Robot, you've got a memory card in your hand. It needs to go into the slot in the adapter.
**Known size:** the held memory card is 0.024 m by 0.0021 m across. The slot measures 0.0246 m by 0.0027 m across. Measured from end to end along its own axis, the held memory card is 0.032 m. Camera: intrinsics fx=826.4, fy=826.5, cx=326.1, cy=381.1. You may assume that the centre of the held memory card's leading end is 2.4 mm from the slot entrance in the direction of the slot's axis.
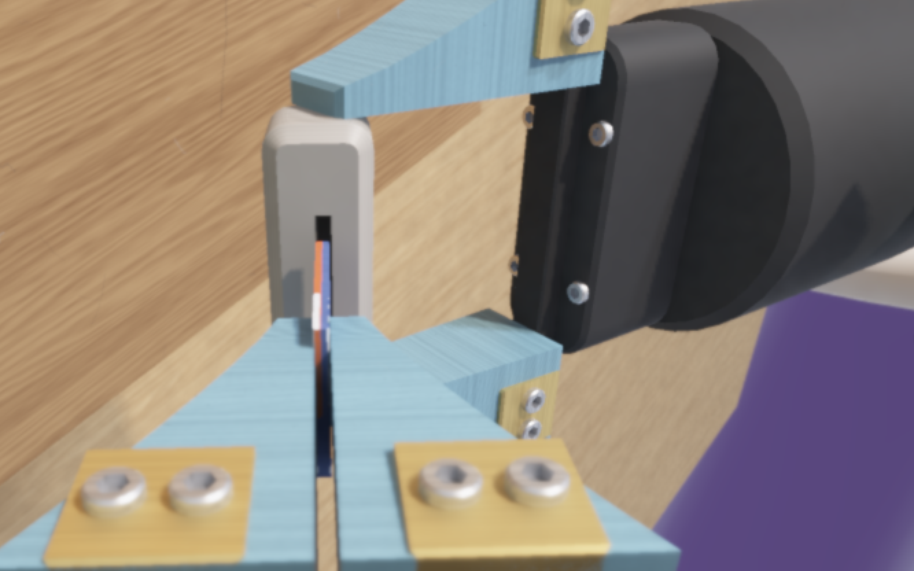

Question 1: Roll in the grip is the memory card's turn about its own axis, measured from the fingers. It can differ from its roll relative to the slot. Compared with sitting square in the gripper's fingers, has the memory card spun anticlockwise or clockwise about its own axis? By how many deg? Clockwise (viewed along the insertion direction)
0°
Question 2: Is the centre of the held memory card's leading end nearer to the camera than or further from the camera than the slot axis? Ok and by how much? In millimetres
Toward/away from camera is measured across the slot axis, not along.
Further, 3.2 mm
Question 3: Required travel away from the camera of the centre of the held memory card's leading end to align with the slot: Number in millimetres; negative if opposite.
-3.2
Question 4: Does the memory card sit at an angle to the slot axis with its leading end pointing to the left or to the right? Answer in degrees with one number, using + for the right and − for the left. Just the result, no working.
0
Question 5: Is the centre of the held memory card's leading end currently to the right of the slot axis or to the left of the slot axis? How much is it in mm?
0.0 mm
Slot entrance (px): (324, 285)
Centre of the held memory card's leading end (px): (324, 308)
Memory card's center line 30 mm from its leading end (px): (322, 399)
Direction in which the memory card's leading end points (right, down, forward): [0.00, -0.50, 0.87]
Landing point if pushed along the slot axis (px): (324, 302)
